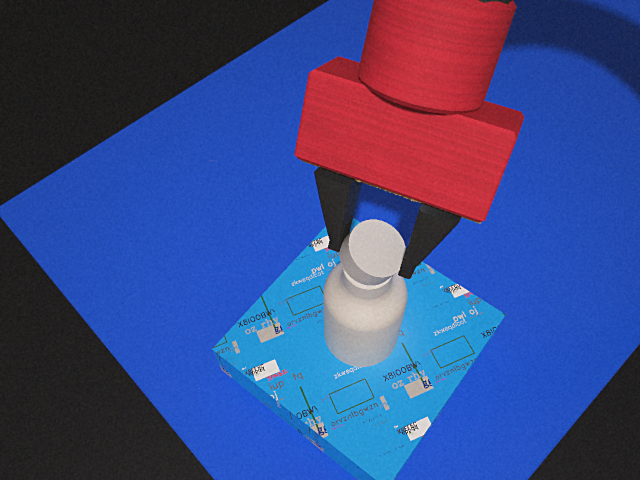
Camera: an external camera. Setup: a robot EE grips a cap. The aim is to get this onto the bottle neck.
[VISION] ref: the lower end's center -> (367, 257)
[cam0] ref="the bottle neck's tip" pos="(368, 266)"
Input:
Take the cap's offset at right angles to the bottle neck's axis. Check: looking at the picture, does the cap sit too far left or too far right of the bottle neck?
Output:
Too far left
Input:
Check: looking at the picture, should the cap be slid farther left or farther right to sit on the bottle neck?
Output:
Farther right
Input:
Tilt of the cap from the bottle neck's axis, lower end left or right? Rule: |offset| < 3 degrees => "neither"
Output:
Left
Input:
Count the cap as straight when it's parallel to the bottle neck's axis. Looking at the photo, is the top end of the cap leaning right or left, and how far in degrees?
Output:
Right, 19.3°
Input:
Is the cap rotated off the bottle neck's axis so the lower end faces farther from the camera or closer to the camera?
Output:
Farther
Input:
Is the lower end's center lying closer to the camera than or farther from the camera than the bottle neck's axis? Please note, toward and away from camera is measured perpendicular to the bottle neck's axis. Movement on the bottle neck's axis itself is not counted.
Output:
Closer
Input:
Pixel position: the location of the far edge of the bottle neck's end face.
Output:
(370, 245)
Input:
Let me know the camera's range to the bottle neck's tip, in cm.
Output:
41.5 cm
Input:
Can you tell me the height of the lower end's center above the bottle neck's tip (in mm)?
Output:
21 mm
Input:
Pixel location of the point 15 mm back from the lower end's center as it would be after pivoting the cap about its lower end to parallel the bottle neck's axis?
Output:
(368, 245)
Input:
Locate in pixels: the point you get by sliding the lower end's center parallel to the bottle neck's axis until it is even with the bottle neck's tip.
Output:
(365, 272)
